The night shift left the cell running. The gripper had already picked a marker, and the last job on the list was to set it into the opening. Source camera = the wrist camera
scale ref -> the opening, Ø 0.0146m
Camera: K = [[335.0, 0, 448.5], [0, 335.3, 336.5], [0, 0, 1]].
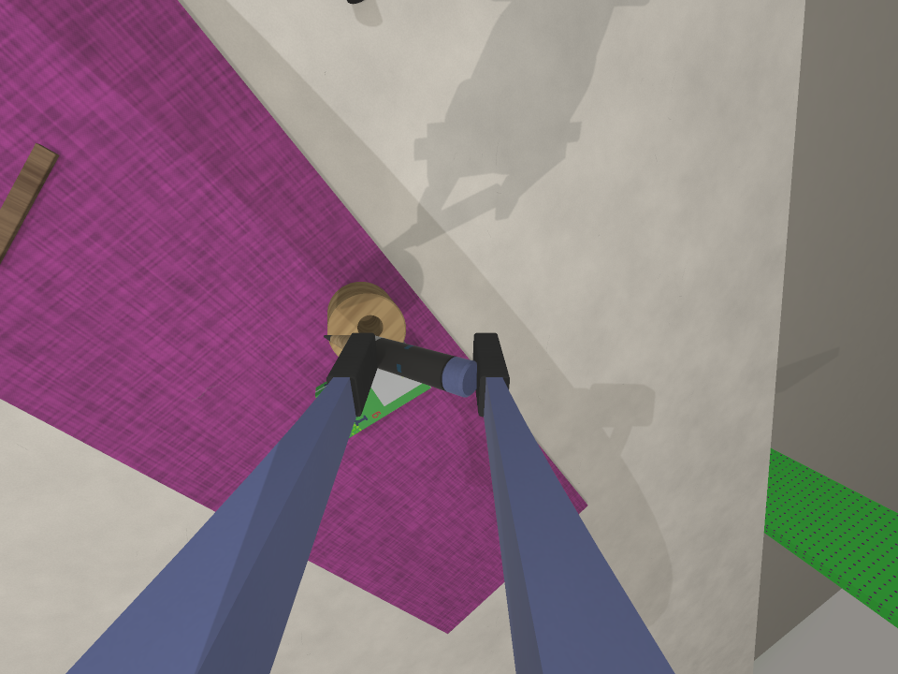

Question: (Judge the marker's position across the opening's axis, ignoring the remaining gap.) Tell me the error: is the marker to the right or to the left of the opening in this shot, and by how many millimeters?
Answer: To the left, 24.1 millimeters

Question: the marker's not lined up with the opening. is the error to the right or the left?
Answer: to the left

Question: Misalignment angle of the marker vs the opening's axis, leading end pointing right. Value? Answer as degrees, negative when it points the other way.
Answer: -34

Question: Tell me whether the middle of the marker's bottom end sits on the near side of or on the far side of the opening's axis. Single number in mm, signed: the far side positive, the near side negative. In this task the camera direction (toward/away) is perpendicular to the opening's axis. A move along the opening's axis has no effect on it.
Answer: -5.3

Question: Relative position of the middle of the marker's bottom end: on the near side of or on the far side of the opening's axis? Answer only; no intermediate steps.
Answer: Near side
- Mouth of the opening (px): x=370, y=327
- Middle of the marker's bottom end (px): x=324, y=336
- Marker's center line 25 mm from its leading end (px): x=356, y=345
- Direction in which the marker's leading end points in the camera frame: [-0.80, -0.17, 0.58]
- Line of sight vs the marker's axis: 35°
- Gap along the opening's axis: 18.6 mm
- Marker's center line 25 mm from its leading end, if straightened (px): x=324, y=353
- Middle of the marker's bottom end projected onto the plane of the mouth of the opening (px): x=325, y=325
